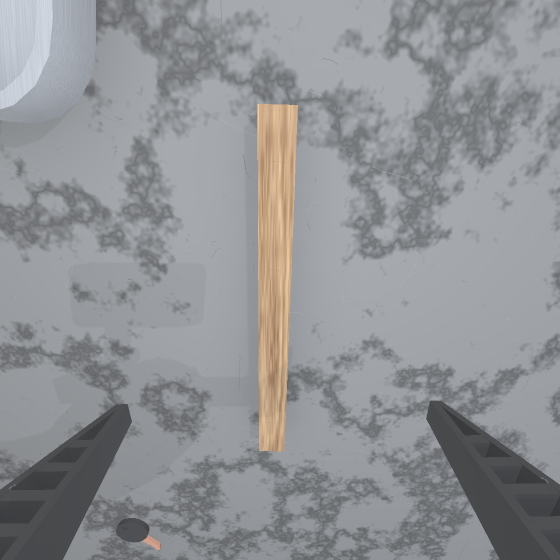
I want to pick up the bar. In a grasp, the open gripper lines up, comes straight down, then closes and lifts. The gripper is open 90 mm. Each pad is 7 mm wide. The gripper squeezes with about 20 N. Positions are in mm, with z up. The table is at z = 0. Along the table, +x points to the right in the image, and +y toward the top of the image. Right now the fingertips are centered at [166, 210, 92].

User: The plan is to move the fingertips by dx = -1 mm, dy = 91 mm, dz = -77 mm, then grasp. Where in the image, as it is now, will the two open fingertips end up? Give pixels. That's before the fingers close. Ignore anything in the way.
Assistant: [173, 113] and [378, 112]

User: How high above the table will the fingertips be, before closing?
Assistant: 15 mm

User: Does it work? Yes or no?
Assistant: Yes
